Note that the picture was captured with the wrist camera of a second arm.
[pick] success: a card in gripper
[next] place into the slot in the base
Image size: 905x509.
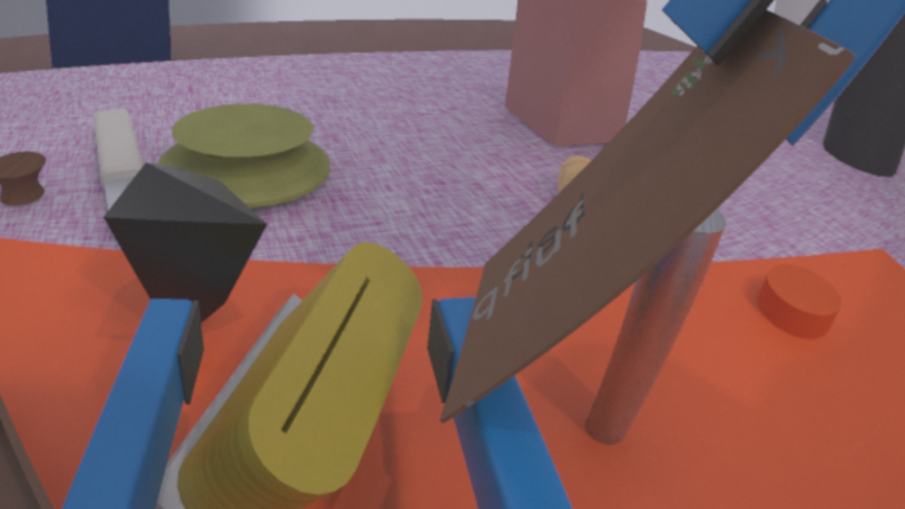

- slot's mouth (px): (333, 344)
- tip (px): (467, 331)
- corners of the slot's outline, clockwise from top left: (366, 278), (370, 281), (289, 429), (283, 425)
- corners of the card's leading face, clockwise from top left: (483, 266), (486, 268), (444, 418), (440, 416)
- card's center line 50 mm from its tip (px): (647, 170)
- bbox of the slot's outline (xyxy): [283, 278, 370, 429]
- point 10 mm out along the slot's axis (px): (359, 320)
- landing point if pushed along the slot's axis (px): (405, 380)
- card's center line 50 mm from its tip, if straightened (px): (647, 170)
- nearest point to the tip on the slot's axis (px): (392, 290)
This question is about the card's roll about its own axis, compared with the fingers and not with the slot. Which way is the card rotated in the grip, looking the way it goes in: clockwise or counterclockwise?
counterclockwise
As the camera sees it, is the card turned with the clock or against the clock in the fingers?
against
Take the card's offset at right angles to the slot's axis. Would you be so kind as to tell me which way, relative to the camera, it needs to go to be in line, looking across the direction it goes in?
Toward the camera
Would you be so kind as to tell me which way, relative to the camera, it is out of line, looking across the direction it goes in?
Away from the camera
